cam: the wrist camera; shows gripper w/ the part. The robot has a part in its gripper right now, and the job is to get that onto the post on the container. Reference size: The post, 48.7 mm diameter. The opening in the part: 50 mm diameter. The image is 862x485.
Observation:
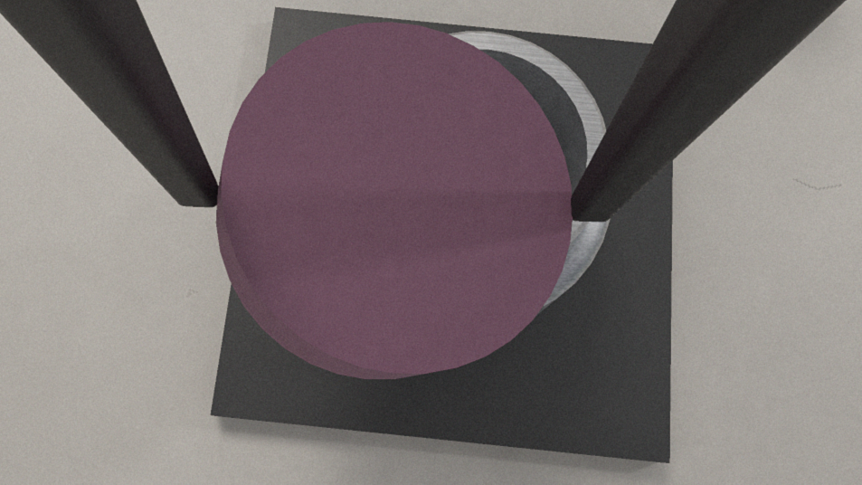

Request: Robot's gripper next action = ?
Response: Swing the part's top 14.2° left, pivoting on its bottom. Move the part 16 mm right and 20 mm away from the camera. Then slide it straight on.
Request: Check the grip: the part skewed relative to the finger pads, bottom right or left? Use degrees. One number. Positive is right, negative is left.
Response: -14.1
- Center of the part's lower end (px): [378, 217]
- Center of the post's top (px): [480, 145]
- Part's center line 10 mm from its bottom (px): [393, 202]
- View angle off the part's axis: 19.5°
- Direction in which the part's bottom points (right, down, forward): [-0.26, 0.23, 0.94]
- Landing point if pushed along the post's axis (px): [379, 231]
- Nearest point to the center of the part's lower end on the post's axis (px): [486, 127]
